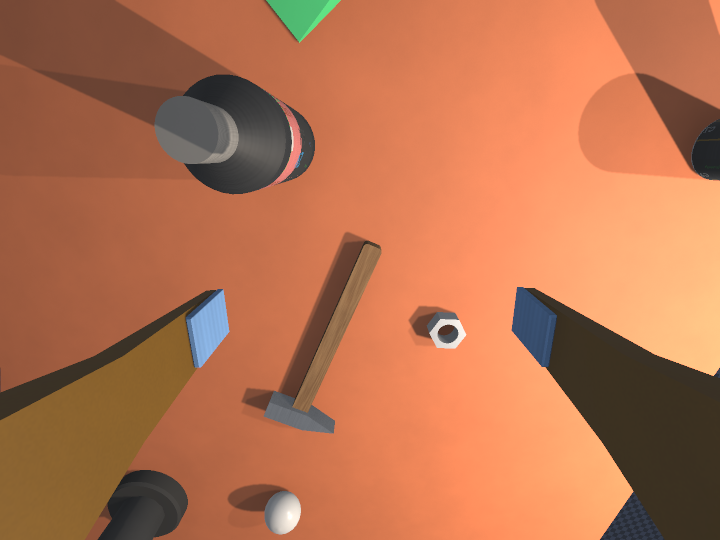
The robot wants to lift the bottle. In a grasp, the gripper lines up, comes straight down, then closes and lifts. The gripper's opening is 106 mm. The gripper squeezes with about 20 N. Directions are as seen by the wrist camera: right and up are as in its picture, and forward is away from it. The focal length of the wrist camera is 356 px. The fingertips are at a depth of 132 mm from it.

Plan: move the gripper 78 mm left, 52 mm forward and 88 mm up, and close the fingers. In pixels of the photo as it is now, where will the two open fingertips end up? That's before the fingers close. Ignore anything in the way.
(113, 129) and (317, 126)

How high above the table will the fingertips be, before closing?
143 mm

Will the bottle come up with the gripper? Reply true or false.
true

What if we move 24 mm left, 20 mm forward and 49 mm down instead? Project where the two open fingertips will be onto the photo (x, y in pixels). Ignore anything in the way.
(187, 419) and (435, 419)

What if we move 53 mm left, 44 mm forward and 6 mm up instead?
(153, 289) and (366, 287)
